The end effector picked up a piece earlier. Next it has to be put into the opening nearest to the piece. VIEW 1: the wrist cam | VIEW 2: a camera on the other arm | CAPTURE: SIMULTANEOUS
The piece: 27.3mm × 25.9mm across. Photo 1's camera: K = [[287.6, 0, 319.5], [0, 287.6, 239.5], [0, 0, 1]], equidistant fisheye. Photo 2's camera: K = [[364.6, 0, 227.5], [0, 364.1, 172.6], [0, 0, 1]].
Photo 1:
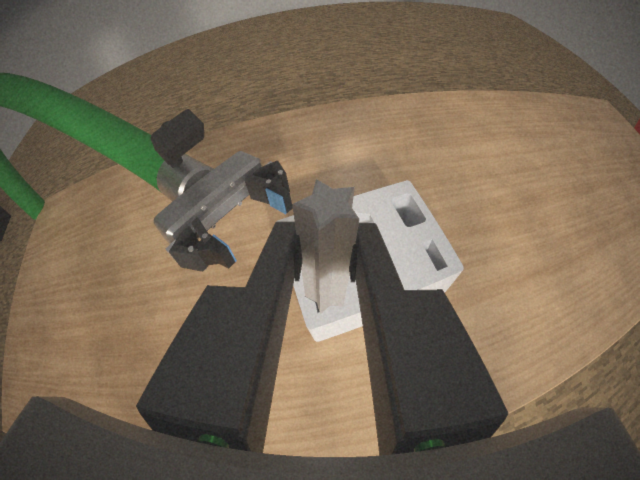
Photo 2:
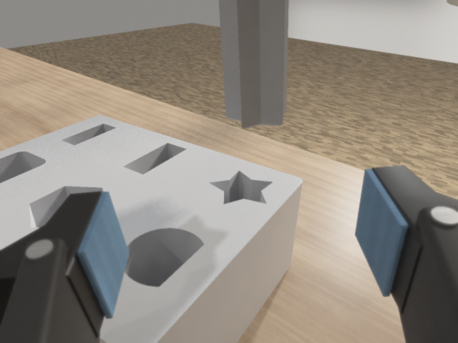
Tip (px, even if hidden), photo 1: [325, 296]
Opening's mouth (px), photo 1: [323, 295]
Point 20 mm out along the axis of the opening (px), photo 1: [321, 286]
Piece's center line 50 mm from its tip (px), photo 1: [326, 263]
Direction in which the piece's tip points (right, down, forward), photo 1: [0.01, 0.54, 0.84]
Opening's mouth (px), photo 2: [242, 187]
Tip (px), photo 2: [257, 119]
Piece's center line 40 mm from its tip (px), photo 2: [256, 20]
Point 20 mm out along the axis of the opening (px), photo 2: [243, 148]
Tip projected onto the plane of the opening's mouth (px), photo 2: [254, 176]
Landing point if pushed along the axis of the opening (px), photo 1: [328, 308]

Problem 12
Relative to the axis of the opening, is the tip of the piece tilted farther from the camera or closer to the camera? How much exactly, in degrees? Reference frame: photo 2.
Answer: Closer, 2.3 degrees

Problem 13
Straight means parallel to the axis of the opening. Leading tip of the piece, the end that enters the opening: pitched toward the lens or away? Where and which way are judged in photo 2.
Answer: Toward the lens

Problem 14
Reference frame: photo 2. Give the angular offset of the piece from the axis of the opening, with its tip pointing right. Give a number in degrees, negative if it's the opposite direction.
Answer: 4.5

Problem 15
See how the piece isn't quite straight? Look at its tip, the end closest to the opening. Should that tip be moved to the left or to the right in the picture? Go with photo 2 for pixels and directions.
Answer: Left

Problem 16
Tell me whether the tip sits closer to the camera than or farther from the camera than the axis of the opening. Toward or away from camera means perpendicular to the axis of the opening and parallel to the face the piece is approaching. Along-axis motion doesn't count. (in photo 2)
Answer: Farther

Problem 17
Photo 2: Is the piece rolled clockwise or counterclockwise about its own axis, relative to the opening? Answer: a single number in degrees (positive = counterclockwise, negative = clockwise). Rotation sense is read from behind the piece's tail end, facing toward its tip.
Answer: 2.0

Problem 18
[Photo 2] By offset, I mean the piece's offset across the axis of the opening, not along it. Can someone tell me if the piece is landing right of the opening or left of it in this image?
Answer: It's landing right of it.

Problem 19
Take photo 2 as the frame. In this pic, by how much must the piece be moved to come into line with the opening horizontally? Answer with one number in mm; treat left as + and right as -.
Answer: +5 mm

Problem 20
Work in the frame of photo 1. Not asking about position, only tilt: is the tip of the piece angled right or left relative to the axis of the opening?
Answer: Left
